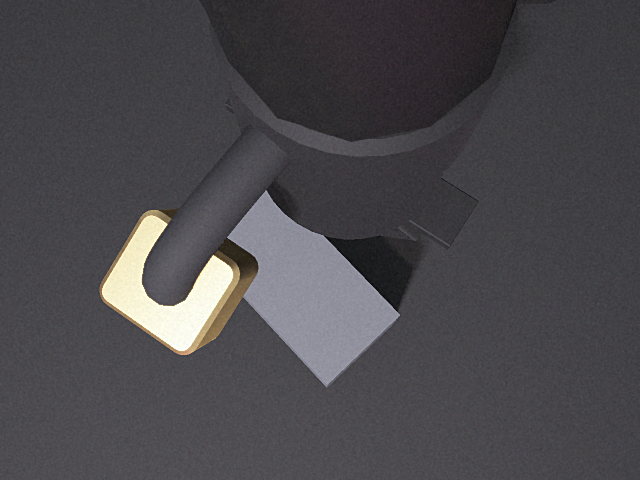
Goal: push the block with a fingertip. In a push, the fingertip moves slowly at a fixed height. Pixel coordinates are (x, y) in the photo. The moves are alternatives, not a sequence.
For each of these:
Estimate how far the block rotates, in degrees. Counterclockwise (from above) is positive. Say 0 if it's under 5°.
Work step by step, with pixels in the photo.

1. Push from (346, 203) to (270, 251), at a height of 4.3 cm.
Center of mass: (300, 288)
Looking along the push, its line passes 2.1 cm right of the center of mass.
Pushing on the right turns it counterclockwise.
Answer: 36

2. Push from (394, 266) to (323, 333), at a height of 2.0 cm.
Center of mass: (300, 288)
Looking along the push, its line passes 2.4 cm left of the center of mass.
Pushing on the left turns it clockwise.
Answer: -28

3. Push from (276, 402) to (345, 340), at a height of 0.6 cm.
Center of mass: (300, 288)
Looking along the push, its line passes 3.4 cm right of the center of mass.
Pushing on the right turns it counterclockwise.
Answer: 28

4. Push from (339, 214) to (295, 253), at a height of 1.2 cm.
Center of mass: (300, 288)
Looking along the push, its line passes 1.7 cm right of the center of mass.
Pushing on the right turns it counterclockwise.
Answer: 13
